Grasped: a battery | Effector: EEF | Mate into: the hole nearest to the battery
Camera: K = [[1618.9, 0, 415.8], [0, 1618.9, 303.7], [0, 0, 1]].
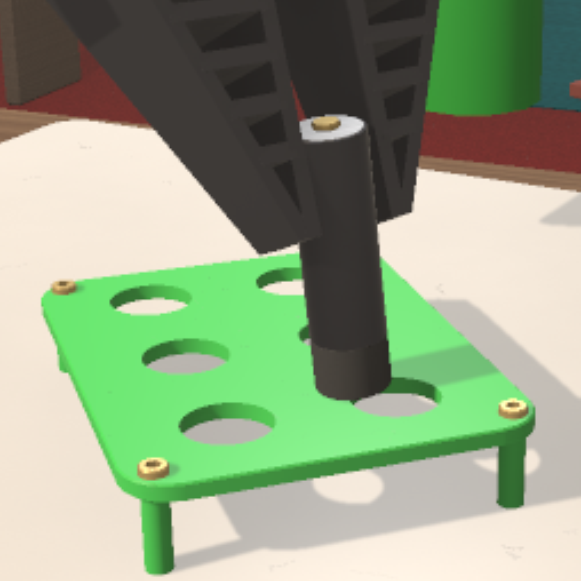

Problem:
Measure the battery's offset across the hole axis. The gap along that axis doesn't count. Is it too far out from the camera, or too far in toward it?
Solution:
Too far out from the camera, 4.2 mm.
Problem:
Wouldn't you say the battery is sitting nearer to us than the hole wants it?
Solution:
No
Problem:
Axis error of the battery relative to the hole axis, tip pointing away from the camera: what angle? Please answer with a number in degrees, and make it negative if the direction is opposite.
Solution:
3
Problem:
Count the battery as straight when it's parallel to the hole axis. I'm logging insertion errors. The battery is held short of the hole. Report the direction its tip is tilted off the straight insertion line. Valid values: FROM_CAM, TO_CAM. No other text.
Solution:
FROM_CAM
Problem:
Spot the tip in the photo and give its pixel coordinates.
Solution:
(353, 383)
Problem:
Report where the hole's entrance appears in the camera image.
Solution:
(395, 396)
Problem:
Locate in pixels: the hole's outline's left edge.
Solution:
(348, 397)
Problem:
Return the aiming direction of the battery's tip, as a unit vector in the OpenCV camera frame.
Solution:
[0.08, 0.90, 0.42]
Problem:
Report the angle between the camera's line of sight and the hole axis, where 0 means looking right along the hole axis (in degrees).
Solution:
65°
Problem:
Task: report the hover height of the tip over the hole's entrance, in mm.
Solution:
0.8 mm
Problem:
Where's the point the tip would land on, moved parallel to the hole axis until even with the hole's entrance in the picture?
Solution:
(353, 387)
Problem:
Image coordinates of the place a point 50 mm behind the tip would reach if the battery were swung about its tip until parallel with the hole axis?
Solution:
(350, 121)
